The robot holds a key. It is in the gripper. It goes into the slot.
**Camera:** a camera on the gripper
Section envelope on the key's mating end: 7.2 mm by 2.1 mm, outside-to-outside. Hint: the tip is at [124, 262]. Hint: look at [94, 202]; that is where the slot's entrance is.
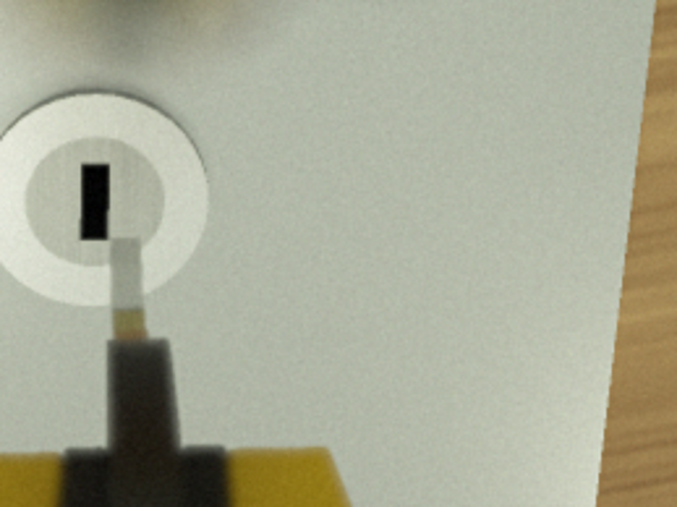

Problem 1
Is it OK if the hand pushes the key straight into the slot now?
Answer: No. Move the key 2.6 mm to the left and 6.0 mm further from the camera. Then guide it straight in.
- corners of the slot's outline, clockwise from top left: [81, 163], [110, 163], [108, 240], [80, 240]
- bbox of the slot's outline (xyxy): [80, 163, 110, 240]
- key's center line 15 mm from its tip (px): [130, 370]
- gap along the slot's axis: 23.5 mm
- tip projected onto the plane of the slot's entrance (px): [124, 143]
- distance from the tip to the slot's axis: 6.6 mm
